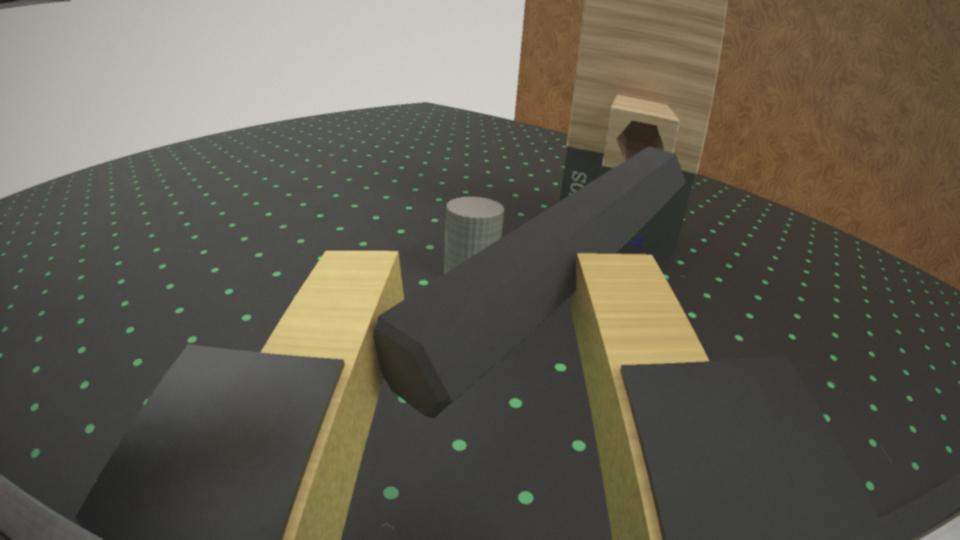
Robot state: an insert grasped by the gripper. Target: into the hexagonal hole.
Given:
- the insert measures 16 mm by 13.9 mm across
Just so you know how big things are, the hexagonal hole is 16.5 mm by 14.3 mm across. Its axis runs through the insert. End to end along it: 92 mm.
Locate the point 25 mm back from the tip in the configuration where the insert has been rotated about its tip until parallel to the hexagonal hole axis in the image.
(665, 199)

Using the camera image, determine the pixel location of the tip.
(660, 172)

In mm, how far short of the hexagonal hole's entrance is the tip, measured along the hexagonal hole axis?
Unclear from nearly end-on: probably 13 to 29 mm. A side view would settle it.

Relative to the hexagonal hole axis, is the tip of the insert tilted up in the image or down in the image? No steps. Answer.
up

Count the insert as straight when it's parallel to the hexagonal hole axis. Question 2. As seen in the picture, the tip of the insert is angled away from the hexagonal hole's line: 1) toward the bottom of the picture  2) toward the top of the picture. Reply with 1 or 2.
2

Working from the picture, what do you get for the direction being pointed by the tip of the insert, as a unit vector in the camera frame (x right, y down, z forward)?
[0.65, -0.44, 0.62]

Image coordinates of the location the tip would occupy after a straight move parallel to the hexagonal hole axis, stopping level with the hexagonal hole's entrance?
(656, 155)

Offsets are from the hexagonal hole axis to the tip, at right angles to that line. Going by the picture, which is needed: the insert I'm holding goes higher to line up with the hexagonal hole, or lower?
higher

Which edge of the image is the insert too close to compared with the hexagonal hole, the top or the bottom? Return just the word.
bottom

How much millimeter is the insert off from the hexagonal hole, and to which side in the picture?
6 mm to the right

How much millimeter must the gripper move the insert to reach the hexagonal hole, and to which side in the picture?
6 mm to the left

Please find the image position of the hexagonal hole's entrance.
(640, 143)

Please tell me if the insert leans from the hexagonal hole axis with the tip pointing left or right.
right

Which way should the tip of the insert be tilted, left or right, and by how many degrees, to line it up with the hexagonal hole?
Left, 21 degrees

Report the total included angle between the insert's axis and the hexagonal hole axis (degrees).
22
